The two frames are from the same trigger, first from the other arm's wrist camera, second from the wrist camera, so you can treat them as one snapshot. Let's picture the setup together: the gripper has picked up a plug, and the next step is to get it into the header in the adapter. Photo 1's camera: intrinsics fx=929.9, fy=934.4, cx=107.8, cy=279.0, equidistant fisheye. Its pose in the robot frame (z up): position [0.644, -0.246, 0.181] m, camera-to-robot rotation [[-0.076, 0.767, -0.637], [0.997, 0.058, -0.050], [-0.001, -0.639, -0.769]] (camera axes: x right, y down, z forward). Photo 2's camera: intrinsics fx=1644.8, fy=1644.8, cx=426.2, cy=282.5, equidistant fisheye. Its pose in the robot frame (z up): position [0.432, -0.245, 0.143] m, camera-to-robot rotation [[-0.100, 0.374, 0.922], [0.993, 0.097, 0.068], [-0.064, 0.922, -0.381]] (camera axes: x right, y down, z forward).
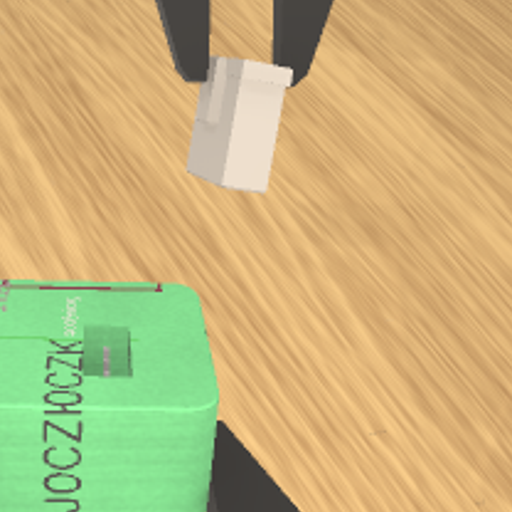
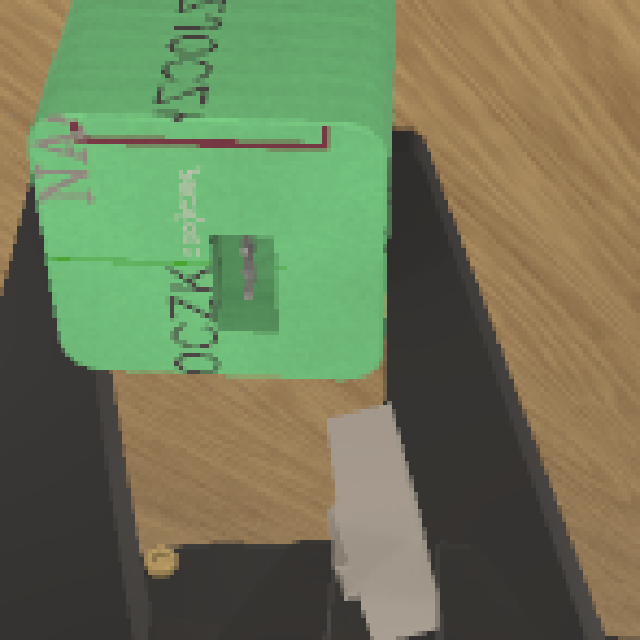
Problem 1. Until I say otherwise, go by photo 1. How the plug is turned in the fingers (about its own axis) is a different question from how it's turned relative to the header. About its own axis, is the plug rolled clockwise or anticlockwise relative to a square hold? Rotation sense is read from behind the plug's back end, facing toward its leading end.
Anticlockwise

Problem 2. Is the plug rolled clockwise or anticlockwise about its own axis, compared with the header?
Anticlockwise

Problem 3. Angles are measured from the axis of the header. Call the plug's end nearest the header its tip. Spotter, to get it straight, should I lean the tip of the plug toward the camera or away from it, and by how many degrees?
Away from the camera, 14.0°

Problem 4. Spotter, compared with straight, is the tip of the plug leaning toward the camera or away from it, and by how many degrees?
Toward the camera, 14.0°

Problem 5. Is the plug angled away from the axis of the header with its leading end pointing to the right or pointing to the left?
Left

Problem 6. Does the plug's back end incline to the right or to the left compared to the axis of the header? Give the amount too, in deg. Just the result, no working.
6.5 degrees right

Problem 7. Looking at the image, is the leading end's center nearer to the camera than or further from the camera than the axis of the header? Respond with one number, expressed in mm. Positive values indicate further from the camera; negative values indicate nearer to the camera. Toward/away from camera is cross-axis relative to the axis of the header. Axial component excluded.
2

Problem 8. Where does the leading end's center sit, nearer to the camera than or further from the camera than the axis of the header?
Further
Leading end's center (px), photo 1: [223, 182]
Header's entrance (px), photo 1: [107, 350]
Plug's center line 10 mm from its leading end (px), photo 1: [238, 98]
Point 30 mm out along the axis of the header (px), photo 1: [114, 118]
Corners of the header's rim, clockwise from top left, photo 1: [83, 325], [129, 326], [132, 377], [82, 376]
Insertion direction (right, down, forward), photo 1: [-0.03, 0.90, 0.44]
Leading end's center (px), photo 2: [373, 464]
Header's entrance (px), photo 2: [244, 285]
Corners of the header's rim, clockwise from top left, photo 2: [209, 234], [274, 236], [278, 332], [216, 330]
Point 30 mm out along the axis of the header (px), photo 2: [210, 536]
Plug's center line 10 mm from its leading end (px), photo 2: [386, 539]
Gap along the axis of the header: 22 mm
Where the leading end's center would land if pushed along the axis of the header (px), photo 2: [383, 282]
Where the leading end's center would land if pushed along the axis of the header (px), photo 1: [209, 348]
